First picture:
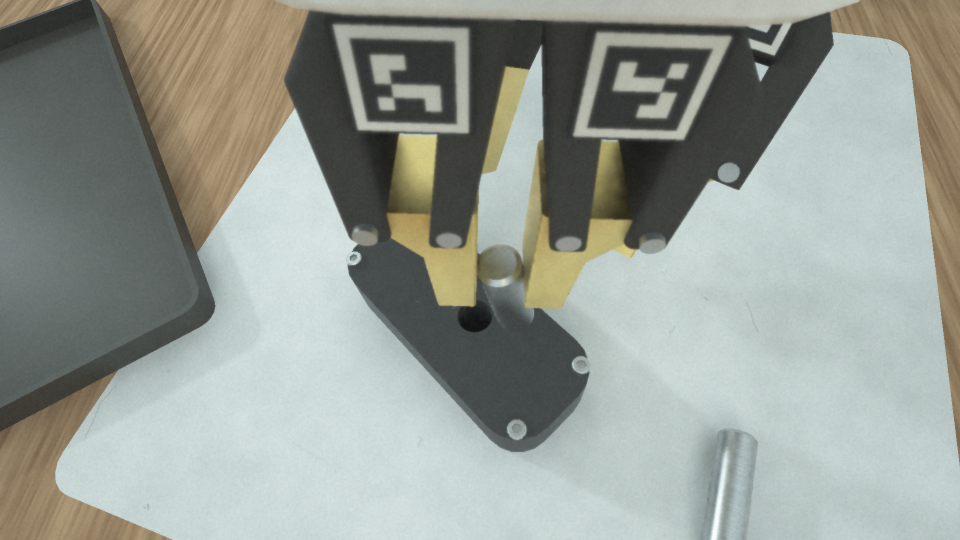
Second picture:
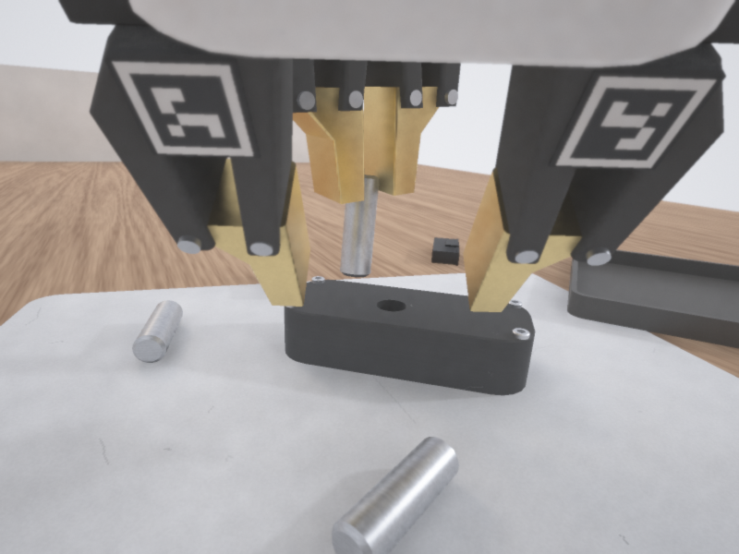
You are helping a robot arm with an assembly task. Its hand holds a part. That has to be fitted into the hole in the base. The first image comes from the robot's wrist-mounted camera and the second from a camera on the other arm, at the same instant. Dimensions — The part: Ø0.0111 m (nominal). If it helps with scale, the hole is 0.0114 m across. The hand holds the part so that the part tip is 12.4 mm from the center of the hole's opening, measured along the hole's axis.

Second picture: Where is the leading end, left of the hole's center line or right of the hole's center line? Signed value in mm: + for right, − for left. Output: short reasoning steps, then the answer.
Leading end at [354, 274], hole at [391, 305]
Gap along the axis ≈ 12.4 mm
Pushed straight in, it lands at [353, 306]
Its miss has a component of 37.4 px left
Scale that way ≈ 2.69 px/mm
Offset = 37.4 / 2.69 = 13.9 mm
=> -13.9
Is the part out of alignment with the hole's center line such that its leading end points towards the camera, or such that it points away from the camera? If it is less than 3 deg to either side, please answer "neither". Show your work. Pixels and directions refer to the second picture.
Leading end at [354, 274]
20 mm back along its center line: [359, 219]
If it were straight, that would be at [356, 219]
The difference has a component of 1.4 px away from the camera
At about 0.58 px/mm, that's 1.4 / 0.58 = 2.4 mm
Its top leans asin(2.4 / 20) = 7° that way, so its leading end points towards the camera
=> Towards
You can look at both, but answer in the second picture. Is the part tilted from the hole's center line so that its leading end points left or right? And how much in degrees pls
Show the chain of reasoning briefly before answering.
Leading end at [354, 274]
20 mm back along its center line: [359, 219]
If it were straight, that would be at [356, 219]
The difference has a component of 2.8 px right
At about 2.87 px/mm, that's 2.8 / 2.87 = 1.0 mm
Its top leans asin(1.0 / 20) = 3° that way, so its leading end points left
=> Left, 3 deg
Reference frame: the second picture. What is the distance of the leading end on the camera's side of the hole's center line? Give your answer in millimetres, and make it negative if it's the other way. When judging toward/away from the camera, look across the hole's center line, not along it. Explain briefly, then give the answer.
The second picture: leading end at [354, 274], hole at [391, 305]
The first picture: leading end at [515, 314], hole at [474, 315]
Let g be the gap along the axis, d the offset away from the second picture's camera, and s the offset to the right in the second picture
s ≈ -13.9 mm
In the second picture it looks 10.2 mm out along the axis: 0.93 g + 0.38 d + 0.02 s = 10.2
In the first picture it looks -2.0 mm out along the axis: 0.42 g - 0.64 d + 0.65 s = -2.0
Solving: g = 12.4 mm, d = -2.8 mm
=> +2.8
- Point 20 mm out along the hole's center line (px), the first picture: [469, 287]
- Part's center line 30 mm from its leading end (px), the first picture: [501, 272]
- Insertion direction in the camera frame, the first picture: [0.07, 0.49, 0.87]
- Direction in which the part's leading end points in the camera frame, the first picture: [0.18, 0.42, 0.89]
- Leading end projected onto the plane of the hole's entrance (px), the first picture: [516, 331]
